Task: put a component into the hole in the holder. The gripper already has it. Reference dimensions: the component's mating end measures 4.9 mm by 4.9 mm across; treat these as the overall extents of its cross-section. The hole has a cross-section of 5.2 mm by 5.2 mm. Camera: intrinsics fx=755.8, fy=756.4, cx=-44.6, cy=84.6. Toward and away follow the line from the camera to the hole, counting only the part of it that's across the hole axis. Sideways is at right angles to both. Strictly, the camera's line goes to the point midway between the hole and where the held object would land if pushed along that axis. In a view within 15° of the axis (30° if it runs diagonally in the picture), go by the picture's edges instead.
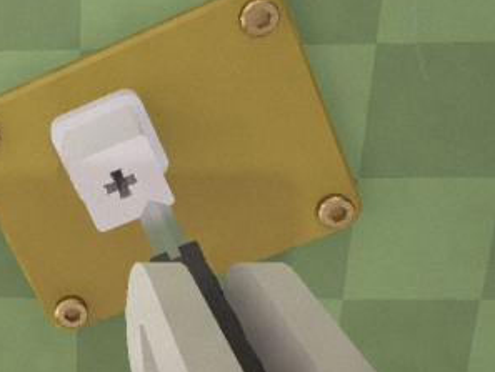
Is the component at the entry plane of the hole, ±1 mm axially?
No
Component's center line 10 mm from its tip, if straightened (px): (164, 237)
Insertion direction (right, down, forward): [0.06, -0.30, 0.95]
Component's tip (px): (151, 205)
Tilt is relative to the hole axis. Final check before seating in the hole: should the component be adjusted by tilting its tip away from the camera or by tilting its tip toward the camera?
It should be adjusted by tilting its tip 5° away from the camera.
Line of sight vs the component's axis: 34°
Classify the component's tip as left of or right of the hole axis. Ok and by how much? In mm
3.4 mm right
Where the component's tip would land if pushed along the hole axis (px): (143, 183)
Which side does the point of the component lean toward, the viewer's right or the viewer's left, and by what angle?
The viewer's left, 2°
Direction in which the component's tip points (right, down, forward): [0.00, -0.37, 0.93]
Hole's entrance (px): (121, 184)
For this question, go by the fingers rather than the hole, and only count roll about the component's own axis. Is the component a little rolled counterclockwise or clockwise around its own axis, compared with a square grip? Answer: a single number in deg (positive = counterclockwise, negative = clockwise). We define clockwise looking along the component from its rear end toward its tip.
27
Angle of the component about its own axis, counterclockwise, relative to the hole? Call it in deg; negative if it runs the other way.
0
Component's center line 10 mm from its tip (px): (168, 241)
